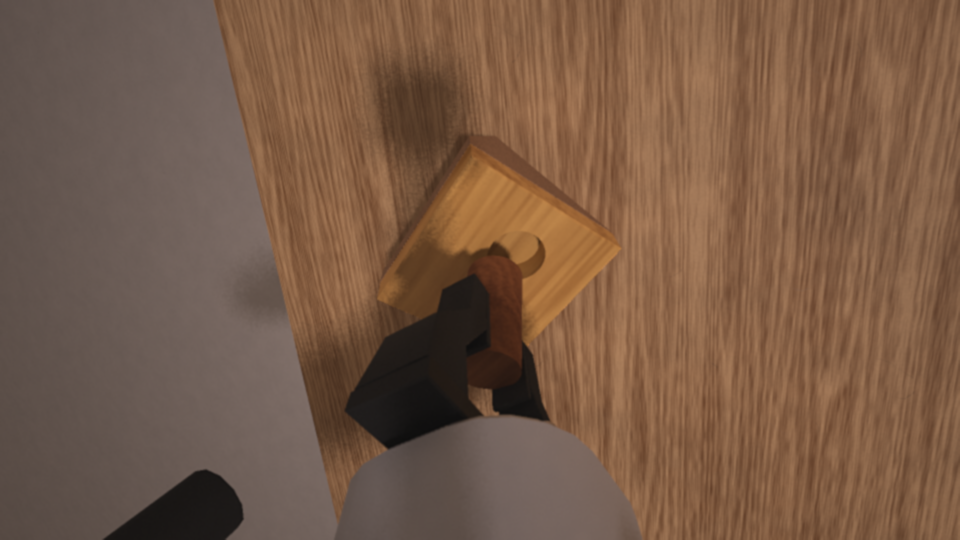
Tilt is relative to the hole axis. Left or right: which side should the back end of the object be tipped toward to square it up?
Right
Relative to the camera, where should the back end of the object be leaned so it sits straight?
Toward the camera
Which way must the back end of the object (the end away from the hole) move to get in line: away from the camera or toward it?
Toward it
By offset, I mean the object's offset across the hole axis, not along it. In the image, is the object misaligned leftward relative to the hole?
Yes
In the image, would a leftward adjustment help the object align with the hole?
No
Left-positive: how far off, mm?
10 mm
